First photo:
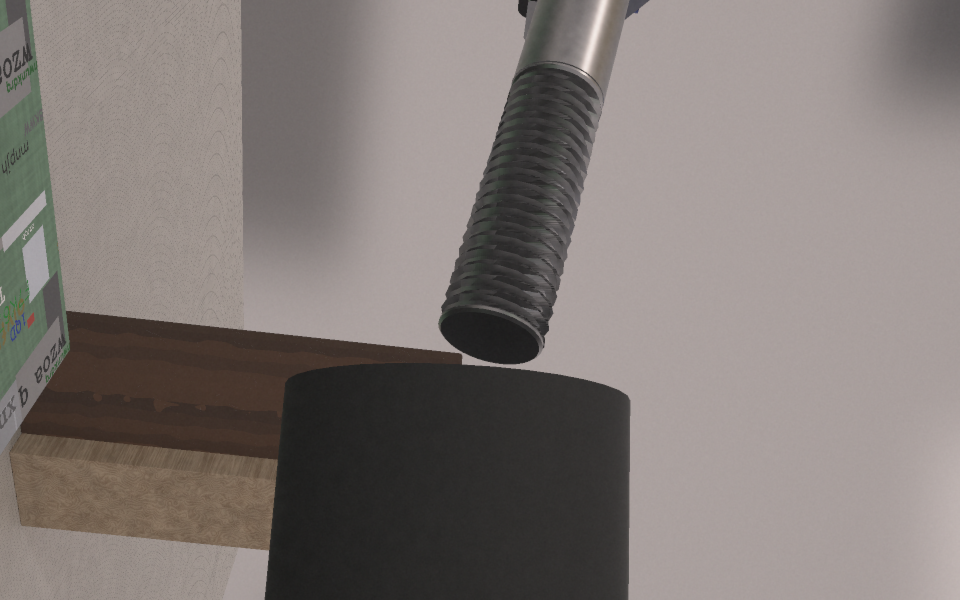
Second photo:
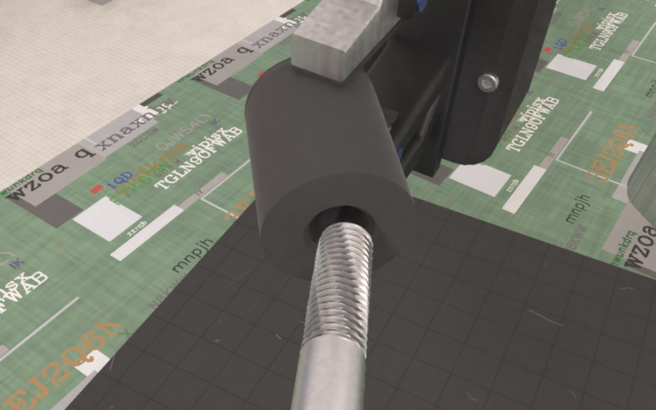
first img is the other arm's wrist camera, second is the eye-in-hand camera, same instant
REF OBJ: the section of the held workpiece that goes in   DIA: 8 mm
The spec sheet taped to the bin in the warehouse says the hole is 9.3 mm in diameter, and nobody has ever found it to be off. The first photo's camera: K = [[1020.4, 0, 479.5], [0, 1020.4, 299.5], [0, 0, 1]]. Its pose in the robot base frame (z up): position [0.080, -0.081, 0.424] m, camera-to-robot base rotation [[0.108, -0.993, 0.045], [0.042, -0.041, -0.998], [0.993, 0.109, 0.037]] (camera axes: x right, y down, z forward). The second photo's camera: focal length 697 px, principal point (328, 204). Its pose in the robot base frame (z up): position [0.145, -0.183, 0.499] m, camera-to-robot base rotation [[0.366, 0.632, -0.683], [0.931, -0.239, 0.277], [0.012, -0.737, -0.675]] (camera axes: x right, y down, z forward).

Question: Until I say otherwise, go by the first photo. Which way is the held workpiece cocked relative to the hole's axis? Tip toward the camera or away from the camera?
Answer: Toward
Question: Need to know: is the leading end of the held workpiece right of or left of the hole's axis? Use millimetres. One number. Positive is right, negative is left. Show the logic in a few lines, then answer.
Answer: Tip at (489, 339), hole at (458, 396)
Gap along the axis ≈ 4.2 mm
Pushed straight in, it lands at (486, 397)
Its miss has a component of 28.8 px right
Scale that way ≈ 14.25 px/mm
Offset = 28.8 / 14.25 = 2.0 mm
Final answer: 2.0
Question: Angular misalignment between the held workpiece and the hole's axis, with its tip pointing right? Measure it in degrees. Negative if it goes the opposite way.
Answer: -12
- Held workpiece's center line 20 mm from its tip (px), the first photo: (548, 126)
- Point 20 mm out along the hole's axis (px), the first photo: (471, 132)
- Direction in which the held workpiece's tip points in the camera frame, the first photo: [-0.24, 0.84, -0.49]
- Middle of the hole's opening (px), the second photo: (339, 231)
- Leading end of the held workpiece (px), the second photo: (345, 243)
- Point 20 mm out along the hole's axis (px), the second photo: (365, 343)
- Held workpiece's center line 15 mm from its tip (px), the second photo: (337, 312)
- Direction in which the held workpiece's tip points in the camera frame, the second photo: [0.09, -0.54, 0.84]
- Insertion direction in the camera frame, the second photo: [-0.16, -0.70, 0.69]
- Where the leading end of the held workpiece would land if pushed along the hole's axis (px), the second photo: (340, 222)
